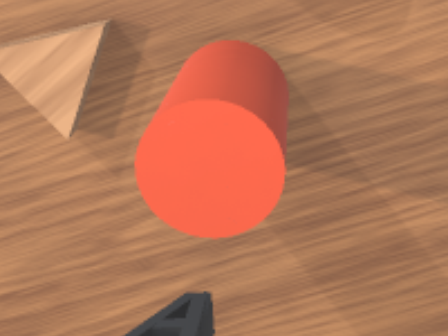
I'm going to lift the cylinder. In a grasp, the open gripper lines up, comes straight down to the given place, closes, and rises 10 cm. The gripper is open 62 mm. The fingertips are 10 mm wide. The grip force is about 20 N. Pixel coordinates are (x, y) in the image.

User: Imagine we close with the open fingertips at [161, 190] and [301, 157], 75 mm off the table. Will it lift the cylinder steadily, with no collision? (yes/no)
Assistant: yes
